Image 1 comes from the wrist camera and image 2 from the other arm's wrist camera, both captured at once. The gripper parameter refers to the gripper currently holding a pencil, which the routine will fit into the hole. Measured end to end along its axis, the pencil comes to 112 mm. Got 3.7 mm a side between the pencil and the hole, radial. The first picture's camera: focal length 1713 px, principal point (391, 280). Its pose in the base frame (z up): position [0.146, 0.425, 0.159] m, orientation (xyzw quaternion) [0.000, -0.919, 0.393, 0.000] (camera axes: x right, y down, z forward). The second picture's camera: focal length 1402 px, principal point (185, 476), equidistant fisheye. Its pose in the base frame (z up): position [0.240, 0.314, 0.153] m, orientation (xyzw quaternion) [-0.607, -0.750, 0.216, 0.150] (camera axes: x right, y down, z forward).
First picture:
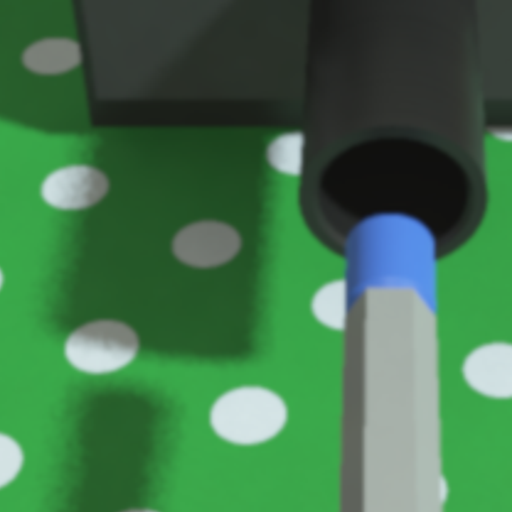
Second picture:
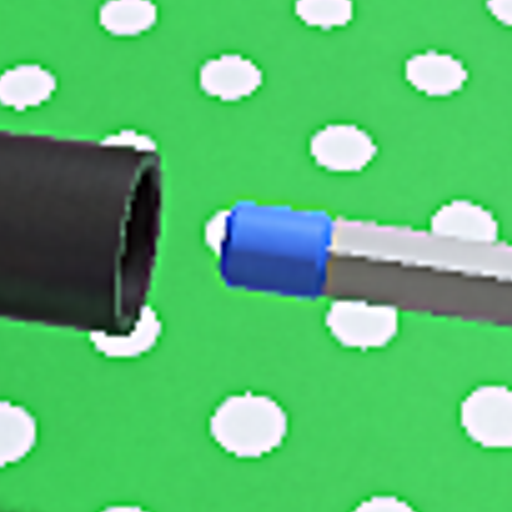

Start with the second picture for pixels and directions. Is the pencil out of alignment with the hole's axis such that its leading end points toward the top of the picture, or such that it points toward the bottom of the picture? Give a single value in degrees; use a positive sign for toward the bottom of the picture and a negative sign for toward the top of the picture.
1

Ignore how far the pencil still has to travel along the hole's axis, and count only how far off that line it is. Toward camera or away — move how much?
2 mm away from the camera.

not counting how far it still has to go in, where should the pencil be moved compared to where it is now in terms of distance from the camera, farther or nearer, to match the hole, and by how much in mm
farther, 2 mm
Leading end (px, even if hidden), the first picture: (389, 241)
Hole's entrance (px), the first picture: (393, 200)
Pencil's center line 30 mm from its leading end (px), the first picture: (390, 459)
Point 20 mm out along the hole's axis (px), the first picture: (393, 329)
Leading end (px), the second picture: (226, 243)
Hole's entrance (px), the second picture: (140, 243)
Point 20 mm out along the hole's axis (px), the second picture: (322, 271)
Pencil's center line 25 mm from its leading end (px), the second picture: (460, 278)
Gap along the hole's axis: 10 mm
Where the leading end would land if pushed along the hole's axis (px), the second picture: (138, 231)
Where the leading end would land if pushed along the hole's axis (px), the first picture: (389, 182)
